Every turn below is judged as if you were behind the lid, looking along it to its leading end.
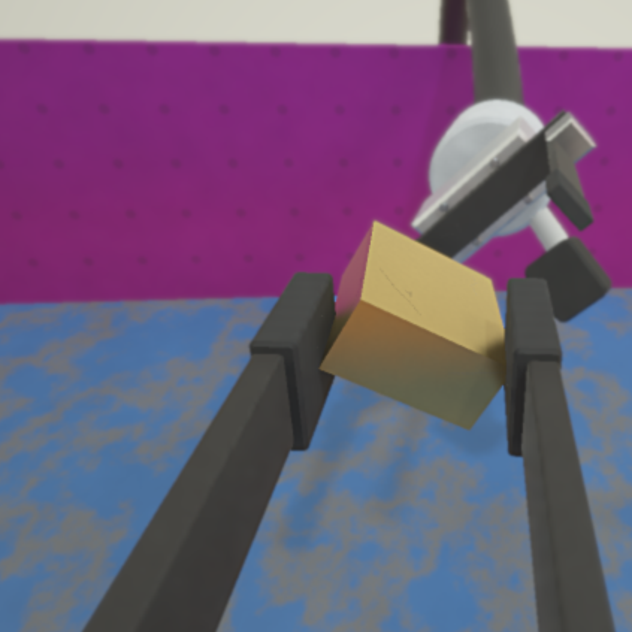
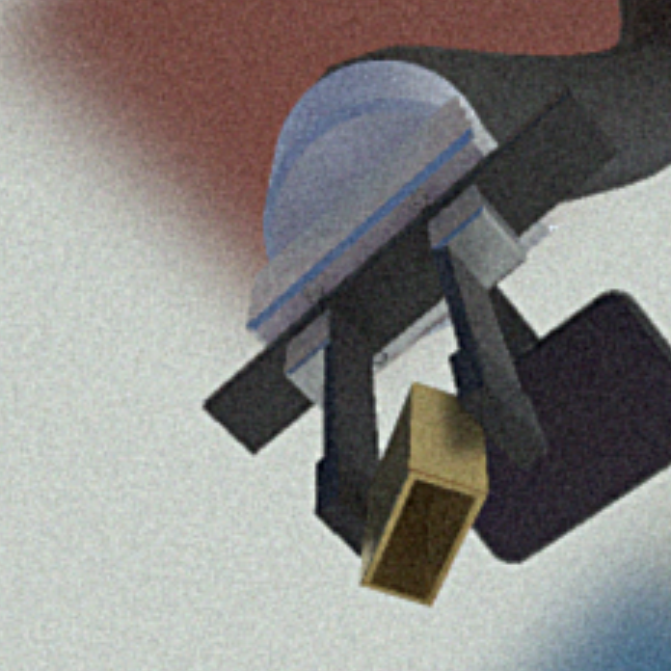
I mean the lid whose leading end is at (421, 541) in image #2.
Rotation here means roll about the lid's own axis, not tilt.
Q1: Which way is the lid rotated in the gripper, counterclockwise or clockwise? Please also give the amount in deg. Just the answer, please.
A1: Clockwise, 30.2°
